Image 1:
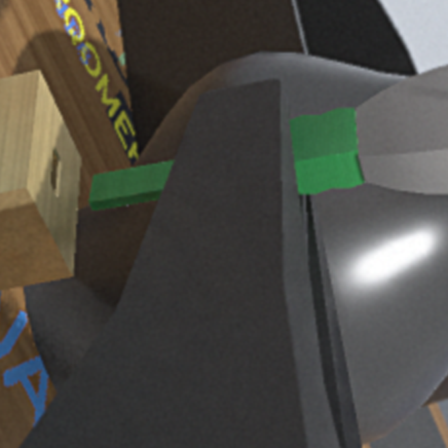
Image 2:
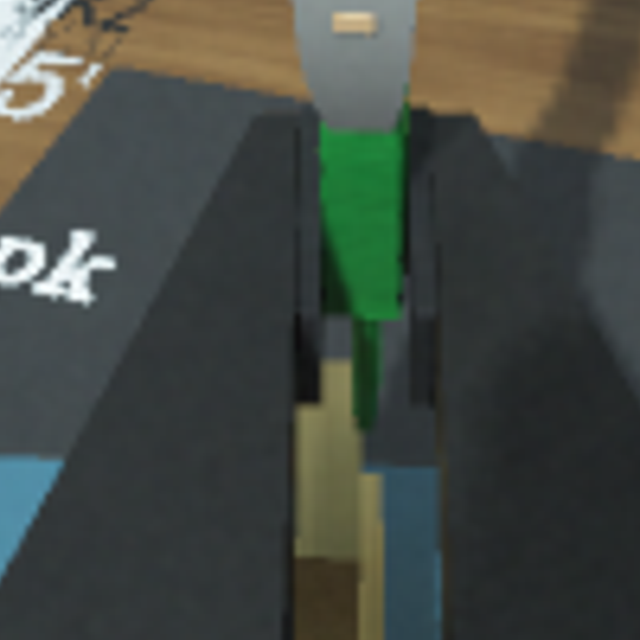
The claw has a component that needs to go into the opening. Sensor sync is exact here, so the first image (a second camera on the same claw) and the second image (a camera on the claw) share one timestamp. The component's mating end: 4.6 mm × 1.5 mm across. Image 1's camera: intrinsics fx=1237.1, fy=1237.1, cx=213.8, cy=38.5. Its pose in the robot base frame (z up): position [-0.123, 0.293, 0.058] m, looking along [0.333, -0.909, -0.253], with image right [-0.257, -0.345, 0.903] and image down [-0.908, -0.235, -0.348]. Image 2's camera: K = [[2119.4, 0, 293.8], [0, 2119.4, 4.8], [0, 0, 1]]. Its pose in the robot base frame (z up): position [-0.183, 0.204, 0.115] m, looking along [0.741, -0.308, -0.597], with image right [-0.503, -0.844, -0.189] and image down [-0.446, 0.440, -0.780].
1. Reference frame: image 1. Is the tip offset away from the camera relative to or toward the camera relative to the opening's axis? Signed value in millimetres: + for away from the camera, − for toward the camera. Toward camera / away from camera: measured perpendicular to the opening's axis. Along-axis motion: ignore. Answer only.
8
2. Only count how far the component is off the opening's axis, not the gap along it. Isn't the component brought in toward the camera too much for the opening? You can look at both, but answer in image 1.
No
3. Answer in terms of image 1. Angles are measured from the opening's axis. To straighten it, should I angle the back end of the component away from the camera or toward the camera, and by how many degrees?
Away from the camera, 3 degrees
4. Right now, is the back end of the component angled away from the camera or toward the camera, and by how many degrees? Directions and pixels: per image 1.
Toward the camera, 3 degrees
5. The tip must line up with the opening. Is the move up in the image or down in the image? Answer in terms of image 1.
up
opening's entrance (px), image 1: (56, 171)
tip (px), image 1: (92, 192)
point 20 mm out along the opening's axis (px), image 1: (238, 134)
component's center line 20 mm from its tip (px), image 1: (265, 161)
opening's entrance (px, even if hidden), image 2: (257, 454)
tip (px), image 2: (366, 405)
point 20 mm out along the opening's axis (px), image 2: (255, 244)
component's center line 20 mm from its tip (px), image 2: (365, 206)
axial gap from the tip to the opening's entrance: 2 mm
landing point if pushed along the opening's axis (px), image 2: (366, 420)
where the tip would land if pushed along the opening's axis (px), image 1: (79, 195)
